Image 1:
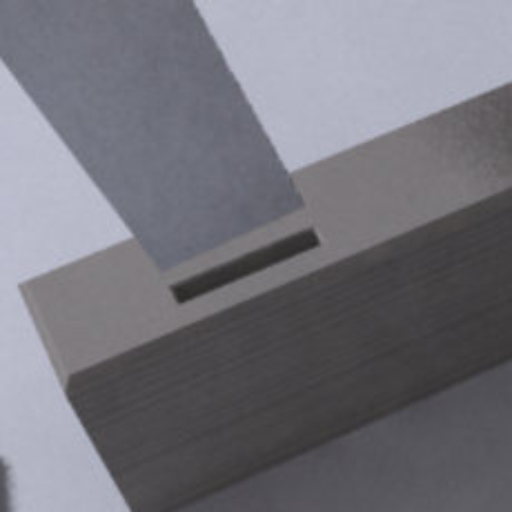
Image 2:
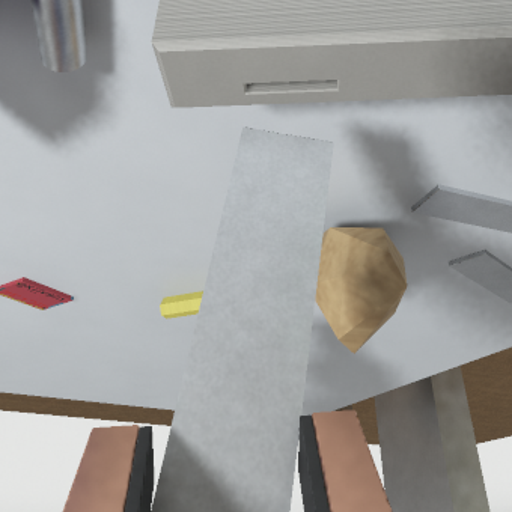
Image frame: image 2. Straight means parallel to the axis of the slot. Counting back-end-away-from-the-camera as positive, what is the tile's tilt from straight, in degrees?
3.0 degrees
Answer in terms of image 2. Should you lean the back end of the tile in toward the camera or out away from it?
toward
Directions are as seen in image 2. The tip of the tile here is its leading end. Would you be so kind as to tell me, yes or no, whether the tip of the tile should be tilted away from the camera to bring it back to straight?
Yes
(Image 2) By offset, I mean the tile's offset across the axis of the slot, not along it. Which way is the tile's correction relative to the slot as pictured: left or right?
Right
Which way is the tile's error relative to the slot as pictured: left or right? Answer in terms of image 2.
Left
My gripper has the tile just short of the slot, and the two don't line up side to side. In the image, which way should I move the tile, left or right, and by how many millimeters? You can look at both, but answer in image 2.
Right, 1.1 mm
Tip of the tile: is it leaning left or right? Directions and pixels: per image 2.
Right.
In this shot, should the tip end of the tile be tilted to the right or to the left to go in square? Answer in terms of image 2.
It should be tilted to the left.
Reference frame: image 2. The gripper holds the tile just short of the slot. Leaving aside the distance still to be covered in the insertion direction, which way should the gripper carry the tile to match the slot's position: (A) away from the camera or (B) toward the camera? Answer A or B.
B
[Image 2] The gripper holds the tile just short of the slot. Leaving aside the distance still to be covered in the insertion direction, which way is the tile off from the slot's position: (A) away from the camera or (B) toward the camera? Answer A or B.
A
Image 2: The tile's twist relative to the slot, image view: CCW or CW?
CW
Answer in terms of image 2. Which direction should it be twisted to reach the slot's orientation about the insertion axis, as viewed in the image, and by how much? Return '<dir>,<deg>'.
counterclockwise,6.6
